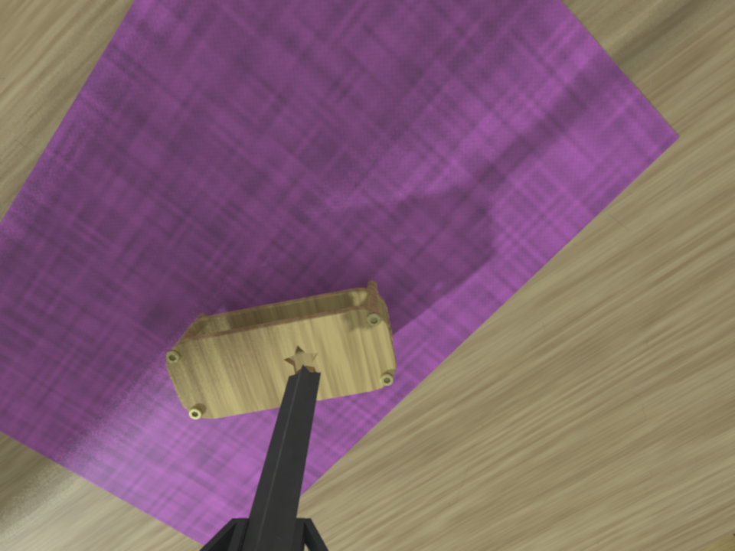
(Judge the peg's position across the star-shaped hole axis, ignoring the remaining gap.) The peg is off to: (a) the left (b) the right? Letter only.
b
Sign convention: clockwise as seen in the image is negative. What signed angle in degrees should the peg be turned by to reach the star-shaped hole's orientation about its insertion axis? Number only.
4
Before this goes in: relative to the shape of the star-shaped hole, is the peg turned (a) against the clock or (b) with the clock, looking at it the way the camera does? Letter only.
b
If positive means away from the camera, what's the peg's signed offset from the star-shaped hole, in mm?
-2.5 mm
